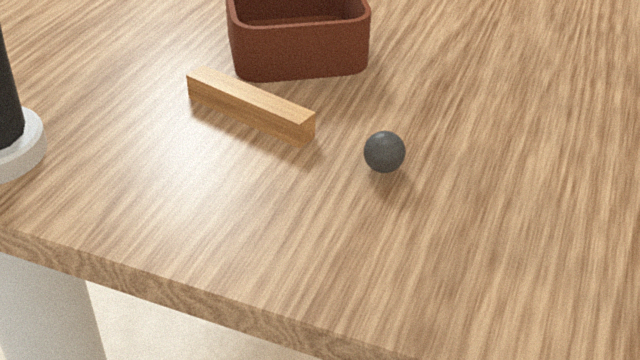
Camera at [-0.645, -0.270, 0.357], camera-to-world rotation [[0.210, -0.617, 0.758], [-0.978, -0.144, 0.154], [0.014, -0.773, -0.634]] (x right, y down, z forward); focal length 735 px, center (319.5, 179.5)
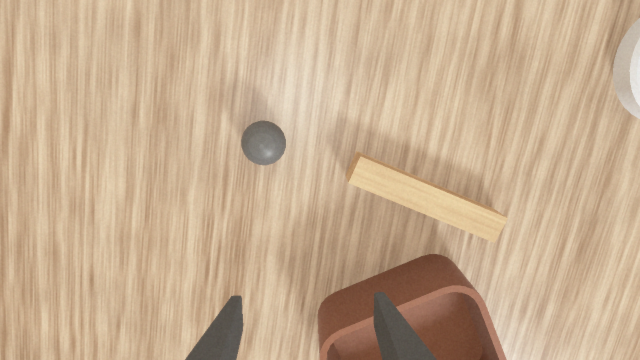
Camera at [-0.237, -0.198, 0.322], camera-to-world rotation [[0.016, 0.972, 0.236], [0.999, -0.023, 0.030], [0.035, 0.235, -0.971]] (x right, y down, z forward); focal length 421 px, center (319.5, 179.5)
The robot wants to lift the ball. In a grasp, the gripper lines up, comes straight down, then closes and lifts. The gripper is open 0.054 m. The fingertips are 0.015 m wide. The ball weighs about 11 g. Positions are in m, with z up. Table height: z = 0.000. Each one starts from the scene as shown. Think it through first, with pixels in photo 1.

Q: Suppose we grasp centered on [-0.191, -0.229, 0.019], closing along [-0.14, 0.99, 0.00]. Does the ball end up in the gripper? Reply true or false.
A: Open fingertips: [349, 146] and [420, 150]
Their height above the table: 0.019 m
Way in: clear.
The fingers overlap it by 0.013 m from their tips.
Width at the pads: 0.031 m
Once gripped, the pads press on it about 10° from head-on.
Weight: about 11 g
Center of mass: [384, 152], 0.001 m horizontally from the middle of where it's gripped
The pads can hold that.
Answer: true

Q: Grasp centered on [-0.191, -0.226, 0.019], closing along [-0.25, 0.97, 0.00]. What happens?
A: Open fingertips: [346, 148] and [415, 147]
Their height above the table: 0.019 m
Way in: clear.
The fingers overlap it by 0.014 m from their tips.
Width at the pads: 0.031 m
Once gripped, the pads press on it about 10° from head-on.
Weight: about 11 g
Center of mass: [384, 152], 0.002 m horizontally from the middle of where it's gripped
The pads can hold that.
Answer: It's held firmly, and lifts cleanly.

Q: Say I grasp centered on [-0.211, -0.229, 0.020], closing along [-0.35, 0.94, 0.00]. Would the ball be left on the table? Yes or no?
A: Open fingertips: [346, 165] and [417, 160]
Their height above the table: 0.020 m
Way in: clear.
The fingers overlap it by 0.008 m from their tips.
They meet a corner or a slope.
That's too steep for friction to hold.
Answer: Yes

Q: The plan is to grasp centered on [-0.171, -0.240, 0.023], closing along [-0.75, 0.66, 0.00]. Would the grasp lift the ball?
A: Open fingertips: [376, 143] and [428, 120]
Their height above the table: 0.023 m
Way in: a finger hits the ball at [381, 137].
Answer: No.
